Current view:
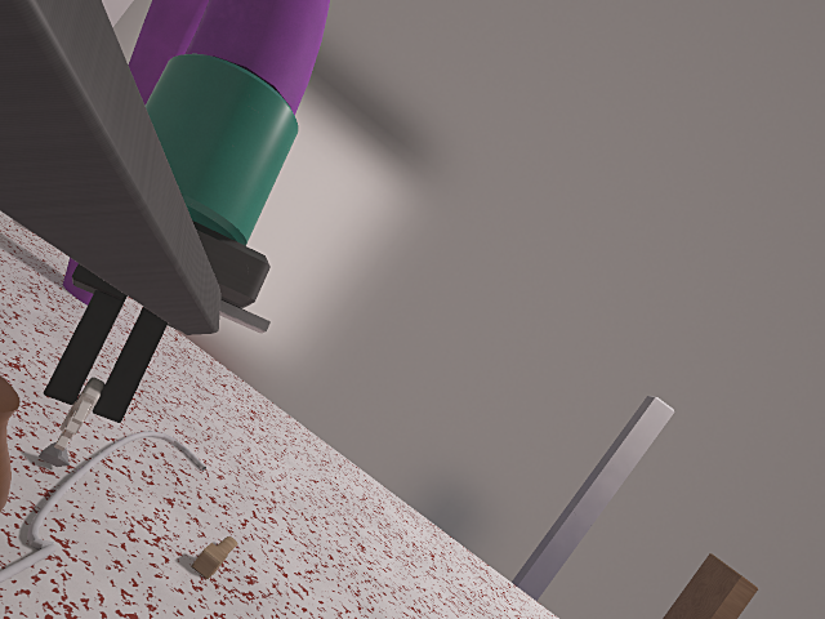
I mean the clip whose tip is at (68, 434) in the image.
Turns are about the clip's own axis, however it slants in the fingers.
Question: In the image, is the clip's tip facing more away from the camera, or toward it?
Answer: Toward

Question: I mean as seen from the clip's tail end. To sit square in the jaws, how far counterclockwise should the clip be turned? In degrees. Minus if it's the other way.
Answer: -6
